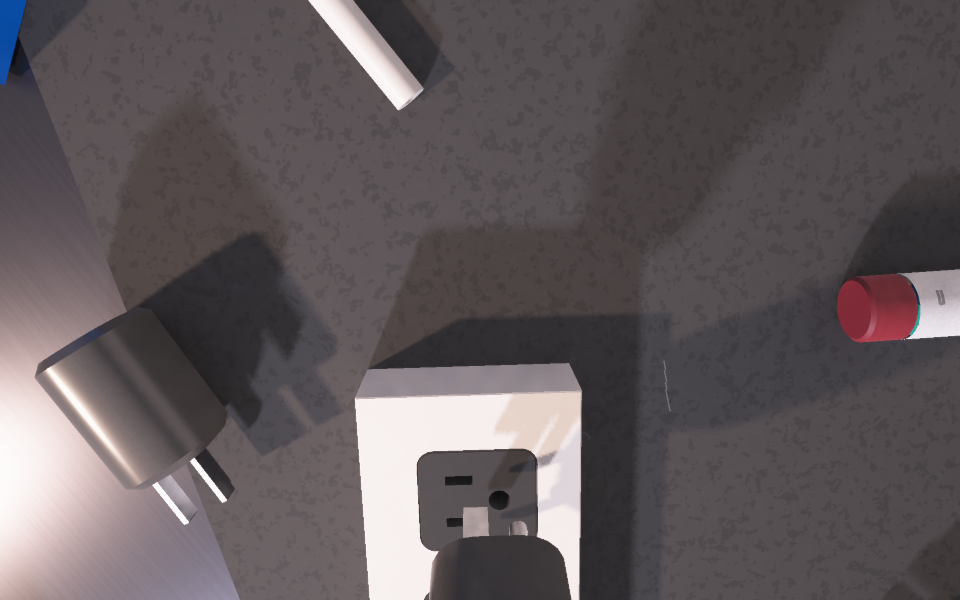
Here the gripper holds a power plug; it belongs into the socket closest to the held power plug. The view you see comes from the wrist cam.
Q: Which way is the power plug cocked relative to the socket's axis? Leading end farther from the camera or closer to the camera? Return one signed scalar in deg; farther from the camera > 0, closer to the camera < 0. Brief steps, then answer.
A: If it were straight, the power plug would be seen about 32° from end-on
It's seen about 42° from end-on
Its rear end leans 42 - 32 = 10° farther from the camera, so its leading end points closer to the camera
So: -10
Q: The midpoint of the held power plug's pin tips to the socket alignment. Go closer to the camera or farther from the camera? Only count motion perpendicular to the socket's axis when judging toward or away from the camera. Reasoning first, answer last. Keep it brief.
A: Leading end at (495, 527), socket at (478, 500)
Gap along the axis ≈ 8.3 mm
Pushed straight in, it lands at (494, 510)
Its miss has a component of 10.2 px farther from the camera
Scale that way ≈ 3.26 px/mm
Offset = 10.2 / 3.26 = 3.1 mm
So: Closer
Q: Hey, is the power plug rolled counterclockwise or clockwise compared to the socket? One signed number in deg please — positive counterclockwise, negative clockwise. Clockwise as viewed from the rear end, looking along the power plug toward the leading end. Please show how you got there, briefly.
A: Across its leading end, its midline runs from (464, 528) to (526, 526)
Matched to the socket, that would run from (464, 528) to (526, 526)
So it's rolled about 0°
So: 0
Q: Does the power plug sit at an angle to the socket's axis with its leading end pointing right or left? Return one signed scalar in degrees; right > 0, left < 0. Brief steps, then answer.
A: Leading end at (495, 527)
20 mm back along its center line: (498, 586)
If it were straight, that would be at (499, 575)
The difference has a component of 0.8 px left
At about 4.25 px/mm, that's 0.8 / 4.25 = 0.2 mm
Its rear end leans asin(0.2 / 20) = 1° that way, so its leading end points right
So: 1
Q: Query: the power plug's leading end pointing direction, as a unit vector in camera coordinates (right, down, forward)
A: [-0.02, -0.38, 0.92]
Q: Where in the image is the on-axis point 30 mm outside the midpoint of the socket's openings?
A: (480, 569)
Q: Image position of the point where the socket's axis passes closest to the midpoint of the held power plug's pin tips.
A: (478, 517)
